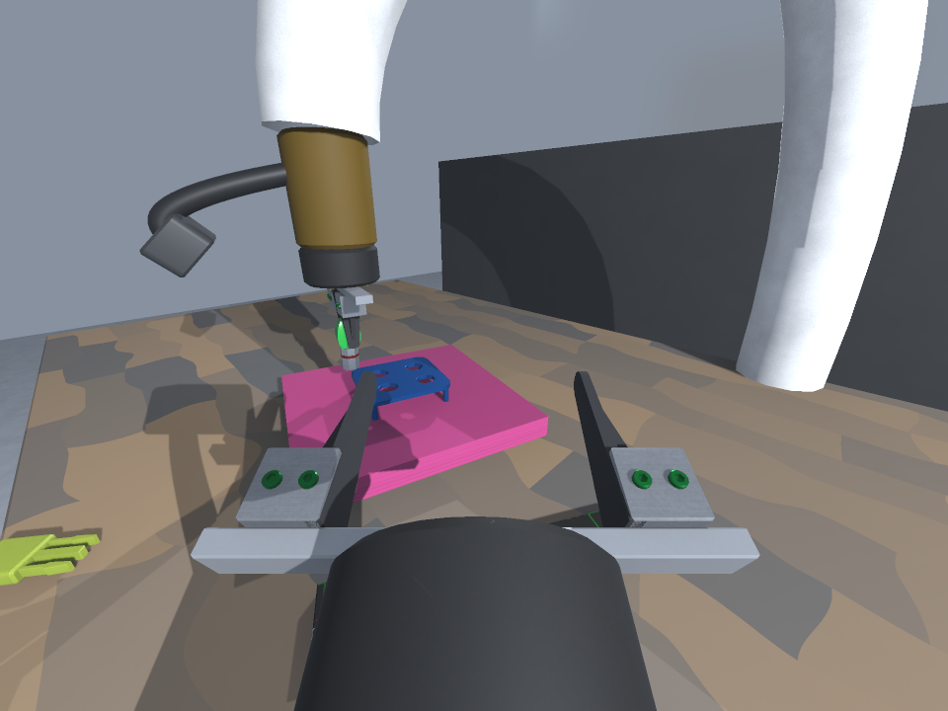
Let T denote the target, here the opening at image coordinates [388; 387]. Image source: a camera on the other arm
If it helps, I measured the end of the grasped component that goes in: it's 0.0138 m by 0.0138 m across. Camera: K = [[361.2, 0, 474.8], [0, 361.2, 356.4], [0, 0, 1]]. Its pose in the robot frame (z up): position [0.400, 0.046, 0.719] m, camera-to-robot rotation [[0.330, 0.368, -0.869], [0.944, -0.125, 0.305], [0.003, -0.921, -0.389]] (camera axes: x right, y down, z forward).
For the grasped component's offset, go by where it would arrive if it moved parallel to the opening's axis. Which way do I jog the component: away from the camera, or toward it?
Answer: toward
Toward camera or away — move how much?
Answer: 41.5 mm toward the camera.
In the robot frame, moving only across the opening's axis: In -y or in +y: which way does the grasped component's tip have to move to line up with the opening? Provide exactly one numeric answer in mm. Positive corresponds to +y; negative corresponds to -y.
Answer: 26.9
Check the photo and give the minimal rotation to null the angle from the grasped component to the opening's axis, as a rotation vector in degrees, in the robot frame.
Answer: [3, -1, 0]
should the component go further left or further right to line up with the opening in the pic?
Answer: further right
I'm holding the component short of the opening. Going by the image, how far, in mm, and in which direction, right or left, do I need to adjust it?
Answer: 27.8 mm, right
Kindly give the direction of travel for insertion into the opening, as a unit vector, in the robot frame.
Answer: [0.00, 0.00, -1.00]
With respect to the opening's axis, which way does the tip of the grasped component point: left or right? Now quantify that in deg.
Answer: left, 3°
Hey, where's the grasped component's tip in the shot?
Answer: (350, 367)
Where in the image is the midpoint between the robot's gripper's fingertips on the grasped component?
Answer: (352, 345)
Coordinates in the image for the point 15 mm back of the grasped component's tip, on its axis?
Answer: (349, 351)
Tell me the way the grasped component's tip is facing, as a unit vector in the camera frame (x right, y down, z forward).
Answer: [-0.05, 0.92, 0.39]
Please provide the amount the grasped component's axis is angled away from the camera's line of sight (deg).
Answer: 66°
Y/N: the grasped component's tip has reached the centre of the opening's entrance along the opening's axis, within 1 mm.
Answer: no
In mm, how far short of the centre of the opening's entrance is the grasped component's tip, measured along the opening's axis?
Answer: 3.3 mm
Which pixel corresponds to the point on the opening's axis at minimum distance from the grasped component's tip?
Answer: (388, 383)
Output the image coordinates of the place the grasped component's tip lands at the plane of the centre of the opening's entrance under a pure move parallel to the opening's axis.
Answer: (351, 370)
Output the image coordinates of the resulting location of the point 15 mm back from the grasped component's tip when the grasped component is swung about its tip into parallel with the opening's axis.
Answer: (348, 351)
